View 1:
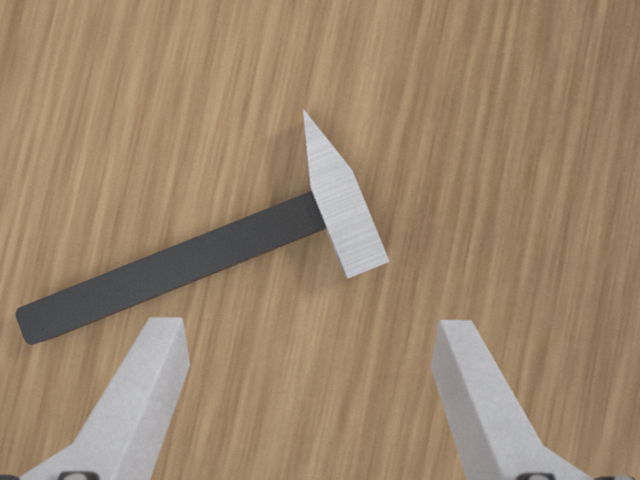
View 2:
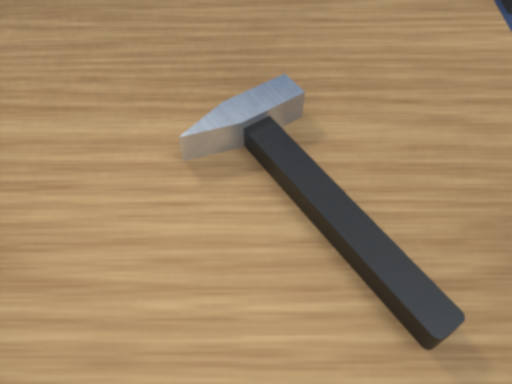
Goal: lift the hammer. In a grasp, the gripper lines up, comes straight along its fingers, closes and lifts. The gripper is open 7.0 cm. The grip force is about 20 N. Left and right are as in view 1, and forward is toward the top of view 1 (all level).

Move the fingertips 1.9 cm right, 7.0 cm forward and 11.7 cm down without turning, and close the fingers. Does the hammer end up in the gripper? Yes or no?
Yes

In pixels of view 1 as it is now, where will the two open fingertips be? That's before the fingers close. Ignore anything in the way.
(283, 173) and (409, 175)

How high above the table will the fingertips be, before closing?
1.7 cm

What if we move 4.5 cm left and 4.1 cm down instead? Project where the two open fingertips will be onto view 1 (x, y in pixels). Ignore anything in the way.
(95, 321) and (283, 323)
